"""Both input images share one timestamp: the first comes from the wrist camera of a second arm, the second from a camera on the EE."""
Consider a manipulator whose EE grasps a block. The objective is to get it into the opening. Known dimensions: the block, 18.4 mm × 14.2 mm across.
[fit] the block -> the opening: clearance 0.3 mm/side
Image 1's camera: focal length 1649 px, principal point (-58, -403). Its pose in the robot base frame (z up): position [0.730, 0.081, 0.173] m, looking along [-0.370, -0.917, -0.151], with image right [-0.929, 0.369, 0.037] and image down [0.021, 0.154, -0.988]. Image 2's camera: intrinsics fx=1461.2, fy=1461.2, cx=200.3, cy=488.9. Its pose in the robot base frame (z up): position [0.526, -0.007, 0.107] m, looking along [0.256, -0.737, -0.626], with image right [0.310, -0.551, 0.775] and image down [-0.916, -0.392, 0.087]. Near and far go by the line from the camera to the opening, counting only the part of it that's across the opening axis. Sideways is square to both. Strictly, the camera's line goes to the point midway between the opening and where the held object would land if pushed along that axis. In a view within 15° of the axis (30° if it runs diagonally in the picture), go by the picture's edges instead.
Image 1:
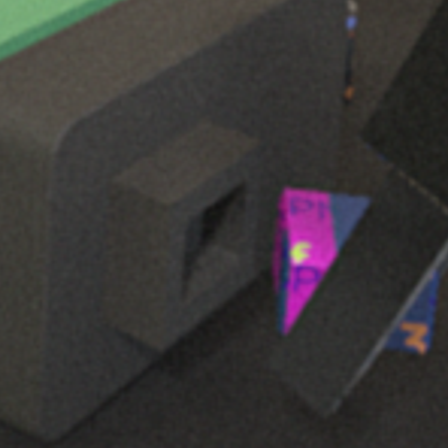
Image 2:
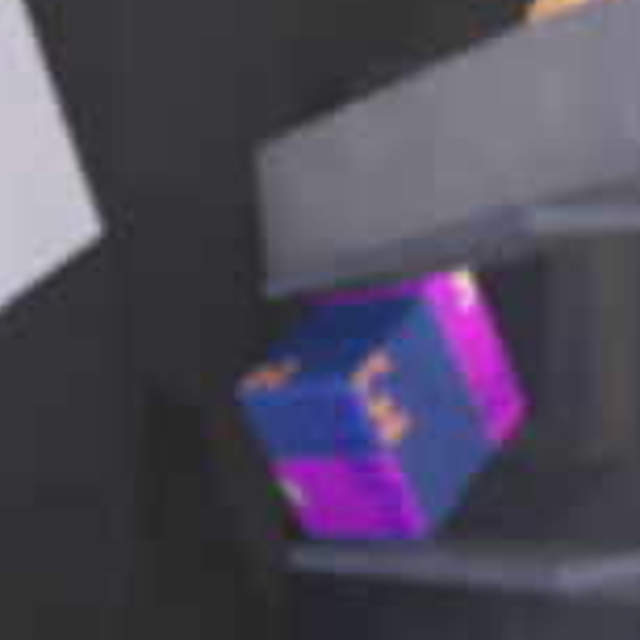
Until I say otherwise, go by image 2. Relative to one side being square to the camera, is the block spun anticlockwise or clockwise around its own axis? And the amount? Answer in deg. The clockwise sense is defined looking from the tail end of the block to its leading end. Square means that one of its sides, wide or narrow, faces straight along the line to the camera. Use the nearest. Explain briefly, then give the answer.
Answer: Across its leading end, its midline runs from (407, 265) to (466, 404)
Square to the camera, that would run from (373, 284) to (502, 388)
So it's rolled about 36° clockwise
Answer: clockwise, 36 deg

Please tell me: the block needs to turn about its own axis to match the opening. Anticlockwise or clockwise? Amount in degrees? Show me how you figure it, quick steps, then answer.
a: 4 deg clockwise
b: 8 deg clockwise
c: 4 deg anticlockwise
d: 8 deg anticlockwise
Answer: Across its leading end, its midline runs from (407, 265) to (466, 404)
Matched to the opening, that would run from (416, 264) to (457, 404)
So it's rolled about 8° anticlockwise
Answer: b

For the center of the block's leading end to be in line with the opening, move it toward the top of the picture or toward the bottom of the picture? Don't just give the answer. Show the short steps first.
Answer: Leading end at (437, 336), opening at (484, 321)
Gap along the axis ≈ 11.0 mm
Pushed straight in, it lands at (489, 335)
Its miss has a component of 14.0 px toward the bottom of the picture
Scale that way ≈ 9.36 px/mm
Offset = 14.0 / 9.36 = 1.5 mm
Answer: up

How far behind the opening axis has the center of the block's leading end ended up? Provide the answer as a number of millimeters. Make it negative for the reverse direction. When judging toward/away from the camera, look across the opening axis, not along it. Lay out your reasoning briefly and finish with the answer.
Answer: Image 2: leading end at (437, 336), opening at (484, 321)
Image 1: leading end at (279, 260), opening at (214, 242)
Let g be the gap along the axis, d the offset away from image 2's camera, and s the offset downward in image 2
s ≈ 1.5 mm
In image 2 it looks 4.6 mm out along the axis: 0.47 g + 0.88 d - 0.01 s = 4.6
In image 1 it looks 10.3 mm out along the axis: 0.91 g + 0.24 d + 0.35 s = 10.3
Solving: g = 10.9 mm, d = -0.6 mm
Answer: -0.6

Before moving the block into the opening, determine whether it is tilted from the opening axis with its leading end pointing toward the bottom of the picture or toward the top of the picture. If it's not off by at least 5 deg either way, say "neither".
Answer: up

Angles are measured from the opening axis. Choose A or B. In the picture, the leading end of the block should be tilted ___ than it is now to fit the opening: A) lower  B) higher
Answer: A
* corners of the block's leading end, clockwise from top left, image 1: (279, 194), (285, 262), (279, 330), (273, 259)
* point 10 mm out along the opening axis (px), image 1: (268, 266)
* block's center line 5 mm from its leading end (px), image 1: (311, 264)
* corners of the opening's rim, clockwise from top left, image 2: (426, 233), (551, 230), (544, 414), (421, 406)
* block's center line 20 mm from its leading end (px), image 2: (341, 452)
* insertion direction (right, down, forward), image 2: [0.63, -0.09, 0.77]
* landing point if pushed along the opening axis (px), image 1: (219, 235)

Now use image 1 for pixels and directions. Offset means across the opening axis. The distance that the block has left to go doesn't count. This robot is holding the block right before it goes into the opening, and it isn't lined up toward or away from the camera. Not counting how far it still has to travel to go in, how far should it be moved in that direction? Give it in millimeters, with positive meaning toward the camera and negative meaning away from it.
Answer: +0.9 mm
